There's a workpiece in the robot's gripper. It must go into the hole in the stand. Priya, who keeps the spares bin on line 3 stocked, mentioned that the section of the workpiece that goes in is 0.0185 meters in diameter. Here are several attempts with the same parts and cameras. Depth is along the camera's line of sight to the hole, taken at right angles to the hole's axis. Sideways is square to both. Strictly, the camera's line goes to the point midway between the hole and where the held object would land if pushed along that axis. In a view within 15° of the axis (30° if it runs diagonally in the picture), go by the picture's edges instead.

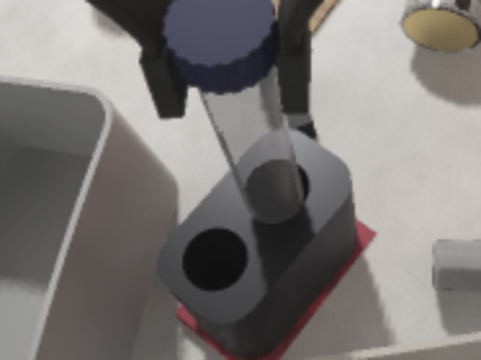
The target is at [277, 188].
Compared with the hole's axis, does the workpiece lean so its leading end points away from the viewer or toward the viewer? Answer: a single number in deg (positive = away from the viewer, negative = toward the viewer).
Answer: 2.9
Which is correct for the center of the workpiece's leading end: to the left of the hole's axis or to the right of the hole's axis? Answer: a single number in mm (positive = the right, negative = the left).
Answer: -2

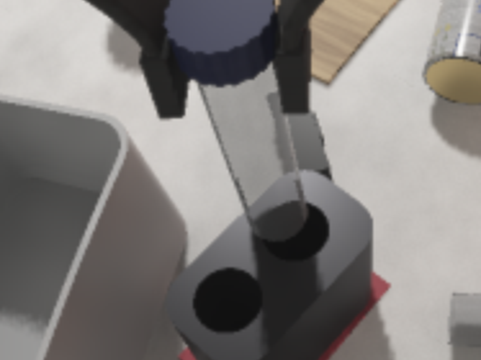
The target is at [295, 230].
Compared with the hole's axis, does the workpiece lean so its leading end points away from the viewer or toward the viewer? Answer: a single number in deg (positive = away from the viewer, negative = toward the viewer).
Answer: 2.2
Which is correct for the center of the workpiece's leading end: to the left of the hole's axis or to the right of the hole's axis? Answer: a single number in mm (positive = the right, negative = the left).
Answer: -5

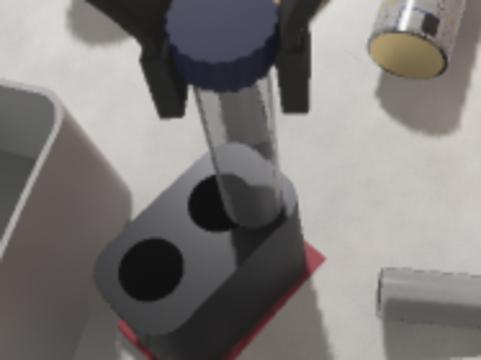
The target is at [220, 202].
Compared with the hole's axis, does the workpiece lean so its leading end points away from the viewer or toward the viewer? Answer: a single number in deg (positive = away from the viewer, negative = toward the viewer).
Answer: 5.6
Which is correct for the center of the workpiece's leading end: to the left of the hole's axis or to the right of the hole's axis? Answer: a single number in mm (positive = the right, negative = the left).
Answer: 10

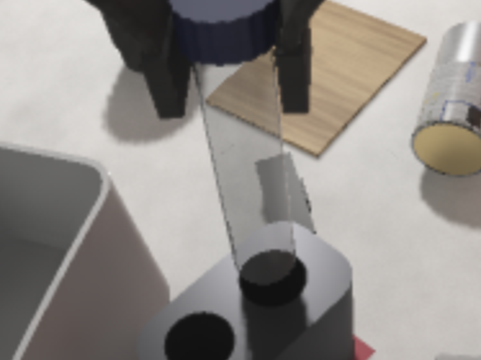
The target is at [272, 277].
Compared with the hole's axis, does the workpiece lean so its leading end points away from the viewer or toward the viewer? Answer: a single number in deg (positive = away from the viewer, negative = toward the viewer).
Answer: 0.0
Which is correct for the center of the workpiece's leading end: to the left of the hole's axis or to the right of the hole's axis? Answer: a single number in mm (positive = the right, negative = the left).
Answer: -1
